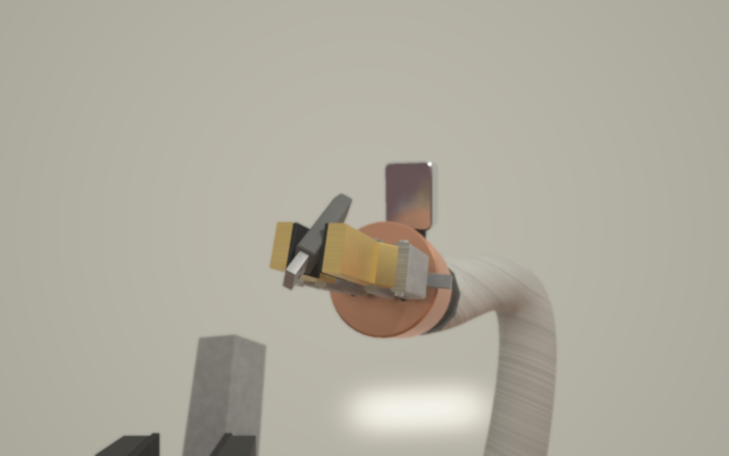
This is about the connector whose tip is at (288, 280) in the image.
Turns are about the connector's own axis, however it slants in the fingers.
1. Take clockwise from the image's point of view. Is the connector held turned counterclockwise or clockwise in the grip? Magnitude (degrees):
30° clockwise

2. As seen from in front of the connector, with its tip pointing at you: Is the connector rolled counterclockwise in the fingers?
no
